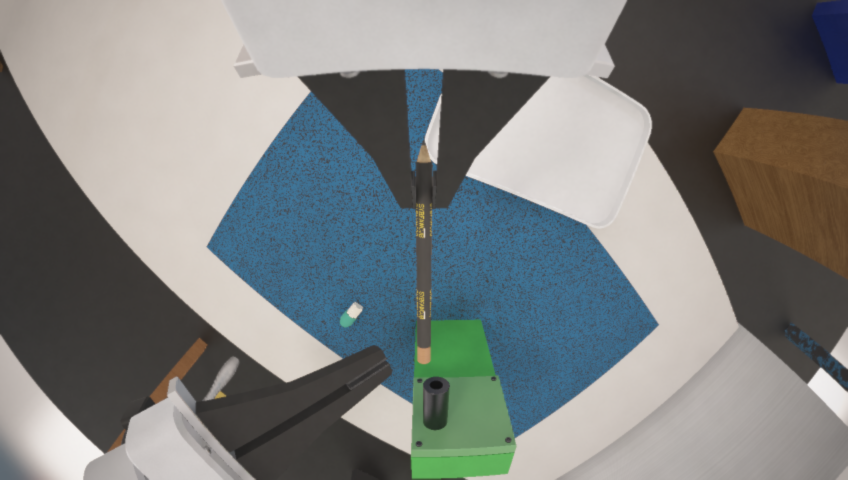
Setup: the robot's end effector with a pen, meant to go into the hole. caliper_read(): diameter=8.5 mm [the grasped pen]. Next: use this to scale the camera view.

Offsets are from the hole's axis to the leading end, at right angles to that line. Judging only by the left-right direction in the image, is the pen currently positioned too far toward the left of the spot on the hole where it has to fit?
Yes
